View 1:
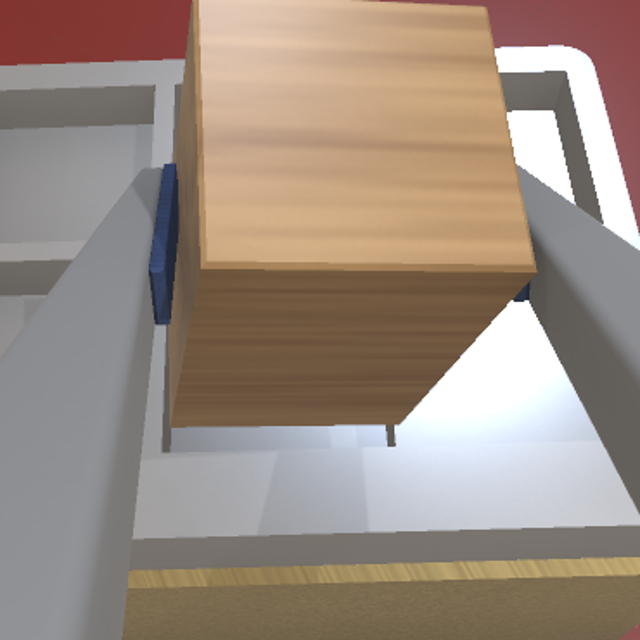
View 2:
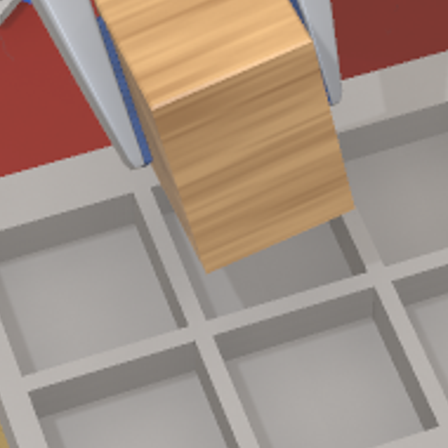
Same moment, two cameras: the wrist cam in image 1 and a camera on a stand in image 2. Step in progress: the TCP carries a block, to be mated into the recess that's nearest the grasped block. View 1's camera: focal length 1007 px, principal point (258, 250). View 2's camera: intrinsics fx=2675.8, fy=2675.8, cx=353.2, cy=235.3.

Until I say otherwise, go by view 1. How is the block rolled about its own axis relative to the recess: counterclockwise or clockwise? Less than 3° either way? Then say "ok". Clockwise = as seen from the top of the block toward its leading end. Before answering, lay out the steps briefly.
Across its leading end, its midline runs from (172, 319) to (383, 320)
Matched to the recess, that would run from (172, 315) to (383, 324)
So it's rolled about 2° counterclockwise
Answer: ok
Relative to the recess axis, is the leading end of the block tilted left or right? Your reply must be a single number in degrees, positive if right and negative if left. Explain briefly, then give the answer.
Leading end at (279, 319)
50 mm back along its center line: (342, 162)
If it were straight, that would be at (273, 123)
The difference has a component of 67.0 px right
At about 8.23 px/mm, that's 67.0 / 8.23 = 8.1 mm
Its top leans asin(8.1 / 50) = 9° that way, so its leading end points left
Answer: -9
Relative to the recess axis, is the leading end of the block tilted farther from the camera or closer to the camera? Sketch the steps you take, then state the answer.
Leading end at (279, 319)
50 mm back along its center line: (342, 162)
If it were straight, that would be at (273, 123)
The difference has a component of 36.4 px closer to the camera
At about 6.43 px/mm, that's 36.4 / 6.43 = 5.7 mm
Its top leans asin(5.7 / 50) = 7° that way, so its leading end points farther from the camera
Answer: Farther
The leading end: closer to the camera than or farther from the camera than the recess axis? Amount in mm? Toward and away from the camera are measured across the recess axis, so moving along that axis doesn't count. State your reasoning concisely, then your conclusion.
View 1: leading end at (279, 319), recess at (275, 345)
View 2: leading end at (251, 187), recess at (258, 229)
Let g be the gap along the axis, d the offset away from view 1's camera, and s the offset to the right in view 1
s ≈ 0.8 mm
In view 1 it looks 4.2 mm out along the axis: 0.46 g + 0.89 d = 4.2
In view 2 it looks 9.6 mm out along the axis: 0.57 g - 0.77 d - 0.3 s = 9.6
Solving: g = 13.9 mm, d = -2.5 mm
Answer: Closer, 2.5 mm
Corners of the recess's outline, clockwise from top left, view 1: (168, 256), (376, 249), (396, 446), (161, 453)
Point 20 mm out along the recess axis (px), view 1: (273, 288)
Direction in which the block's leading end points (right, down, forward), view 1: [-0.13, 0.44, 0.89]
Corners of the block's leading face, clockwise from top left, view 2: (153, 164), (292, 104), (352, 209), (208, 272)
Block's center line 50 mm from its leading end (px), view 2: (208, 43)
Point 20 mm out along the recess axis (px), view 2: (259, 179)
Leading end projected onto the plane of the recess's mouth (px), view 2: (250, 221)
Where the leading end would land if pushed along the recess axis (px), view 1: (280, 357)
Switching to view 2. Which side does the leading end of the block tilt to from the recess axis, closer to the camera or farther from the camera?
Closer
